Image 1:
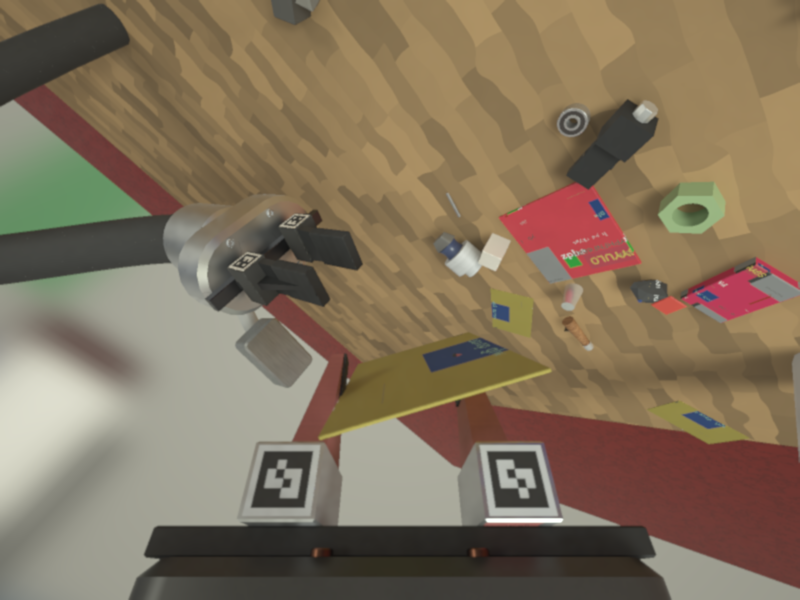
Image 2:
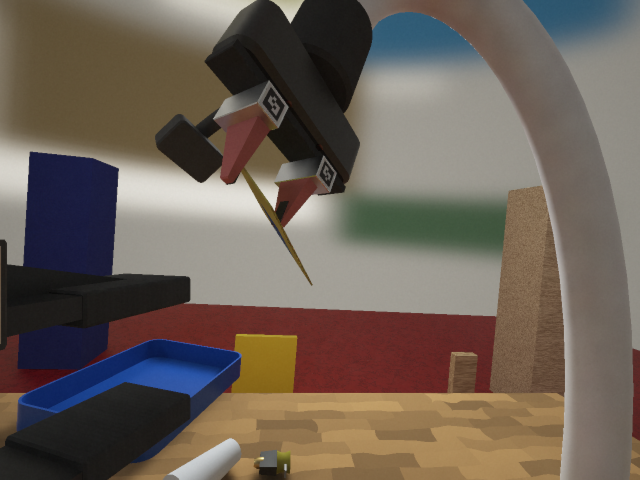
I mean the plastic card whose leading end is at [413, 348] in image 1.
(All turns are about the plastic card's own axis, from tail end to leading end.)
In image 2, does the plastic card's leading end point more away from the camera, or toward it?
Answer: Toward

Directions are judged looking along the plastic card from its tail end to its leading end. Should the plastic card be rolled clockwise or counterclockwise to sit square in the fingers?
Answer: Clockwise

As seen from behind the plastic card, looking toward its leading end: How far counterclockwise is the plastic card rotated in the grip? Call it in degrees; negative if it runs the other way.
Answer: 16

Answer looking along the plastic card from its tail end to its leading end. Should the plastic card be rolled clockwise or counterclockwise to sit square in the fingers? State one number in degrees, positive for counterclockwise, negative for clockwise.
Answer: -16

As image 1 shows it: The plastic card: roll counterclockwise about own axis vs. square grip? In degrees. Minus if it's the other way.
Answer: 16
